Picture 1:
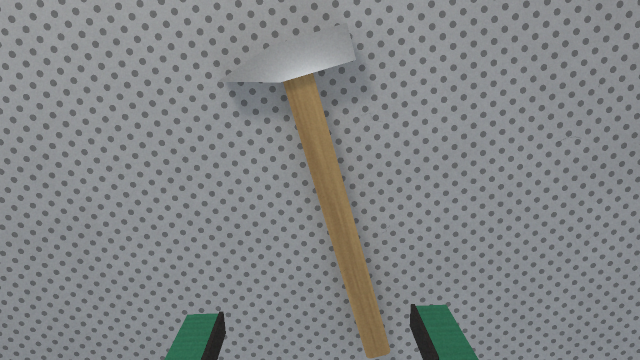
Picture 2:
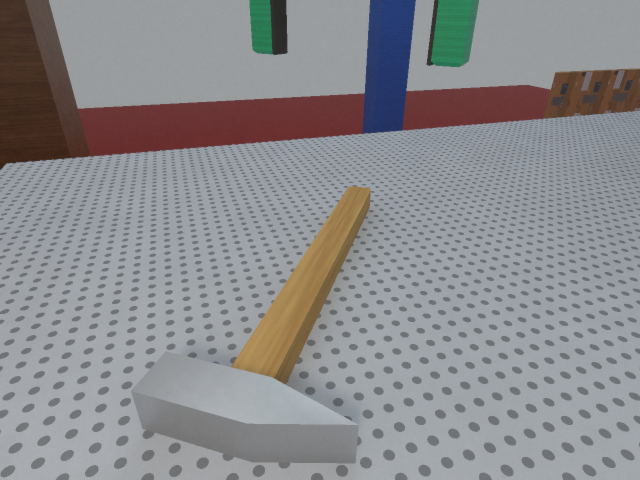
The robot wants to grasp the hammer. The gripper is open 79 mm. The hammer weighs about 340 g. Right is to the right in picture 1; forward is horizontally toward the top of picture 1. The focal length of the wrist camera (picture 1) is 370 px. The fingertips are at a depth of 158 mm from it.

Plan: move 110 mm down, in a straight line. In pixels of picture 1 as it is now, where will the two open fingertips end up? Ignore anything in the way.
[259, 221] and [369, 218]

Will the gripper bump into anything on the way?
No
